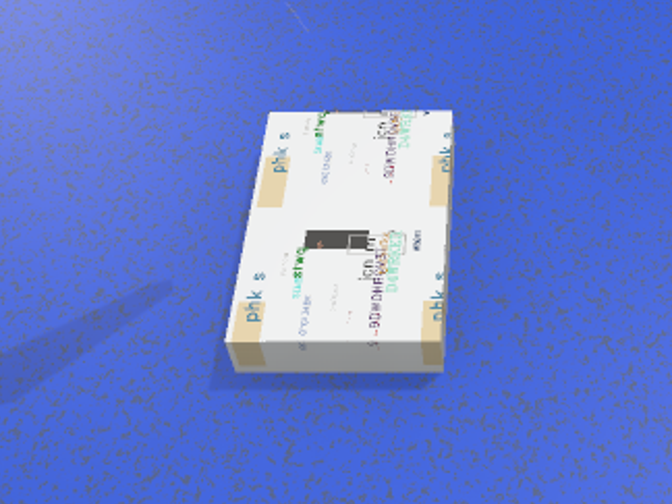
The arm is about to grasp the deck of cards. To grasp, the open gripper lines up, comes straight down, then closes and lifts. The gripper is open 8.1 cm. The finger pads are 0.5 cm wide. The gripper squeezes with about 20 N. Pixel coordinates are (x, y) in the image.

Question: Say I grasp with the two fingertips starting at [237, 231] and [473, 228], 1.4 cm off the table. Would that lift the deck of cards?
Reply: Yes
